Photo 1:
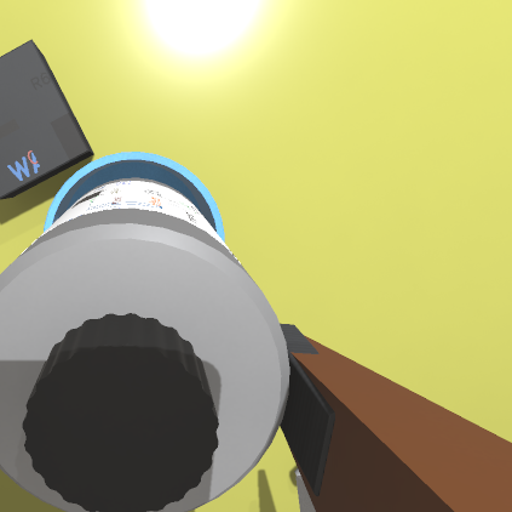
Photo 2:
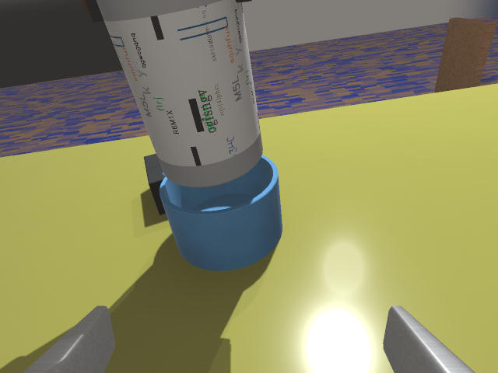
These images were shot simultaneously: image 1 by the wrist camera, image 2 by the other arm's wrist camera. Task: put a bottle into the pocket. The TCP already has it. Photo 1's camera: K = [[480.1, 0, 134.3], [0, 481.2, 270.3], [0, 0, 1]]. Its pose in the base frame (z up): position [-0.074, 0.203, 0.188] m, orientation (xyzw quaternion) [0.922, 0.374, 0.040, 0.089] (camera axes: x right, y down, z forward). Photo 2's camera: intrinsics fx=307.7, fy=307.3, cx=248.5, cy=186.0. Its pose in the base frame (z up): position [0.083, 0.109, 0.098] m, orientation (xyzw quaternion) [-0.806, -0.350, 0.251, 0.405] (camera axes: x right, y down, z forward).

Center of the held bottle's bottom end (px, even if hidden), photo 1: (133,257)
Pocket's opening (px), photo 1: (133,245)
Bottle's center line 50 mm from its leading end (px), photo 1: (130,303)
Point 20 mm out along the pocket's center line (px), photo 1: (134,254)
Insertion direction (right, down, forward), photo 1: [-0.01, -0.19, 0.98]
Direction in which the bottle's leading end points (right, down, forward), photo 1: [0.02, -0.26, 0.96]
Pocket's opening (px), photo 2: (218,177)
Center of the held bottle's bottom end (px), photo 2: (213,158)
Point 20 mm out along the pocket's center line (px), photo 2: (212,146)
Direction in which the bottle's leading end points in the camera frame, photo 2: [0.15, 0.79, 0.60]
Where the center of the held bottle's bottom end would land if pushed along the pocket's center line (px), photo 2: (217,179)
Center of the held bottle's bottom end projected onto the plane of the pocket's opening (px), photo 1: (133,251)
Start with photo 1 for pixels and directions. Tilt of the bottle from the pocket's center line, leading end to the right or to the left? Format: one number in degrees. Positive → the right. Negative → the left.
1
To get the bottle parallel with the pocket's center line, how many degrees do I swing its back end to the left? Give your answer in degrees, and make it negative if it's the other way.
-1
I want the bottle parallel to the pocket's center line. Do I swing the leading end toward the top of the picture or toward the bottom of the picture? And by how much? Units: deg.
Down, 4°
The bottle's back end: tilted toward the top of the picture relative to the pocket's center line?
No
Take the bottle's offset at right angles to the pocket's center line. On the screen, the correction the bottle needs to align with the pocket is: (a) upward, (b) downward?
(a) upward
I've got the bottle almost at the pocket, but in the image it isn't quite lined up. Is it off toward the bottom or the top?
bottom
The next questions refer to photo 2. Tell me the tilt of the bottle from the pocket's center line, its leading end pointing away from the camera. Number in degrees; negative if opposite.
4
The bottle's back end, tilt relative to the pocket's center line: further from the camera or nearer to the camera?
Nearer
